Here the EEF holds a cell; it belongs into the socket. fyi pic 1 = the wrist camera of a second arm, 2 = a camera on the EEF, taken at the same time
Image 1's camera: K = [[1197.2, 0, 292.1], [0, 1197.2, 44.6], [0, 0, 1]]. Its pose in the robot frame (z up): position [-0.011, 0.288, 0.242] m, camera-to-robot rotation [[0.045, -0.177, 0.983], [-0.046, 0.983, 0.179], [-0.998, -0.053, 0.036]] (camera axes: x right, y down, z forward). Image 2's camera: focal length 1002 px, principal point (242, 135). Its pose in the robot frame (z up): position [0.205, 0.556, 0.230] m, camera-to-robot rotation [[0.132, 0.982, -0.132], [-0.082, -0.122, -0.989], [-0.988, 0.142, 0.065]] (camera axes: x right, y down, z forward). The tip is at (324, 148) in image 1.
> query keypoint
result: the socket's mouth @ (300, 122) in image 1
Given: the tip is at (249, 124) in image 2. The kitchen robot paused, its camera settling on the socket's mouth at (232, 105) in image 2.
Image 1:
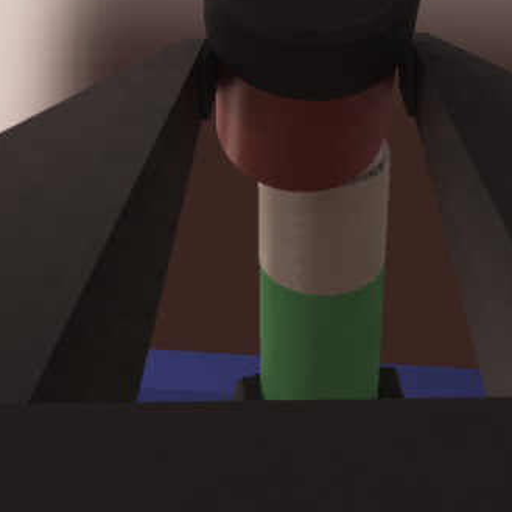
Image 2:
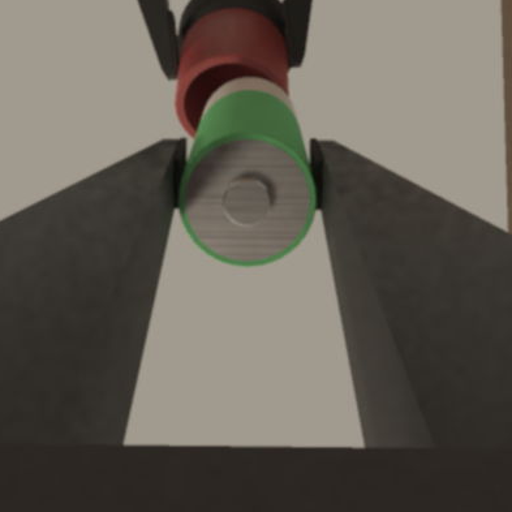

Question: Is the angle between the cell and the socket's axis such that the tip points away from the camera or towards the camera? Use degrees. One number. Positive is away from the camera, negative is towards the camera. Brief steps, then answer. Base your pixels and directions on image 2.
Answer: Tip at (249, 124)
50 mm back along its center line: (248, 172)
If it were straight, that would be at (247, 274)
The difference has a component of 88.1 px towards the camera
At about 4.54 px/mm, that's 88.1 / 4.54 = 19.4 mm
Its rear end leans asin(19.4 / 50) = 23° that way, so its tip points away from the camera
=> 23
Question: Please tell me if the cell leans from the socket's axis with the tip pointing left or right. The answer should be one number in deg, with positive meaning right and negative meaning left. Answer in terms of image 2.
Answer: 1
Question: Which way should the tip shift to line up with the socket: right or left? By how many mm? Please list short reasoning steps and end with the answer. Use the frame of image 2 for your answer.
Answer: Tip at (249, 124), socket at (232, 105)
Gap along the axis ≈ 7.7 mm
Pushed straight in, it lands at (250, 106)
Its miss has a component of 18.2 px right
Scale that way ≈ 4.42 px/mm
Offset = 18.2 / 4.42 = 4.1 mm
=> 4.1 mm left
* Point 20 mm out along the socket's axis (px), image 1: (295, 192)
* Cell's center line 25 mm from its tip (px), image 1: (321, 273)
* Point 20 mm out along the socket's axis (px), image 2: (229, 155)
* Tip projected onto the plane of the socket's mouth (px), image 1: (327, 120)
